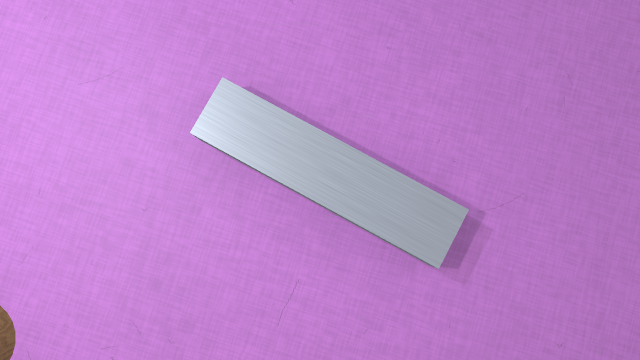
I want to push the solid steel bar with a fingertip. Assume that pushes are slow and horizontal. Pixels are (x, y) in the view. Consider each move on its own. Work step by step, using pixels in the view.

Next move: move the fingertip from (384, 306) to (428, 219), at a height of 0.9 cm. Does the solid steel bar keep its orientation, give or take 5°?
Center of mass: (327, 173)
Looking along the push, its line passes 6.5 cm right of the center of mass.
Pushing on the right turns it counterclockwise.
Answer: No.

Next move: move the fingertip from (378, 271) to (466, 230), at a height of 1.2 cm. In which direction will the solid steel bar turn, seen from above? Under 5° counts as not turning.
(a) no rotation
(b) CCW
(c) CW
Center of mass: (327, 173)
Looking along the push, its line passes 6.4 cm right of the center of mass.
Pushing on the right turns it counterclockwise.
Answer: b
